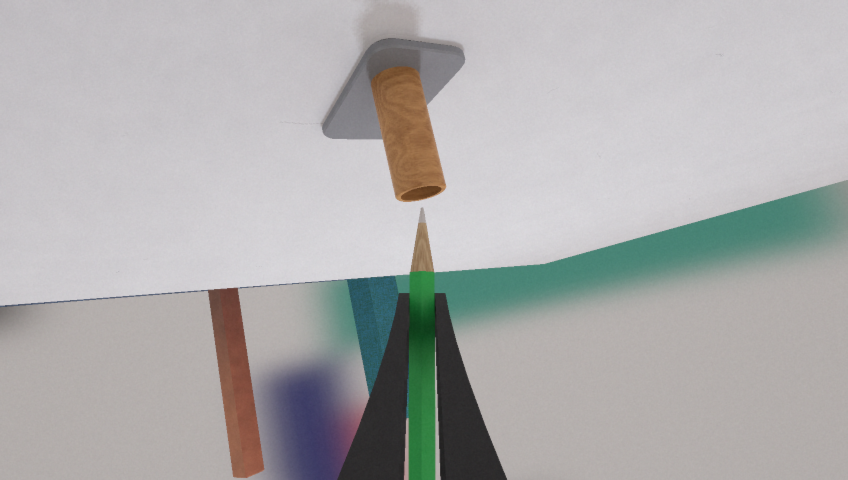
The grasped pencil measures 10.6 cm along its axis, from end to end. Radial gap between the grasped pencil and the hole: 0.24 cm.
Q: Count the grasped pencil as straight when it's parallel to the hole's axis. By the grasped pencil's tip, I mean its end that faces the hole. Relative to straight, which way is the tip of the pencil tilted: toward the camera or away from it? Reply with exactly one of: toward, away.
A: away
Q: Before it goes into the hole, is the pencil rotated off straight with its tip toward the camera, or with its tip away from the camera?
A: It's rotated with its tip away from the camera.
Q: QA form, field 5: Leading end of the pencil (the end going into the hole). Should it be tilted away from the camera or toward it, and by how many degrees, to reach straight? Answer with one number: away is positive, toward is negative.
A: -2°
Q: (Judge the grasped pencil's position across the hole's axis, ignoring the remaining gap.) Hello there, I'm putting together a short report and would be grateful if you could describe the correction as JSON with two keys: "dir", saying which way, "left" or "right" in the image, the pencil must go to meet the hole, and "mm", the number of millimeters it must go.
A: {"dir": "right", "mm": 0.7}
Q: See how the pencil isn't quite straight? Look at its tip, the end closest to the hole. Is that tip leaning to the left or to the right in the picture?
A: Right
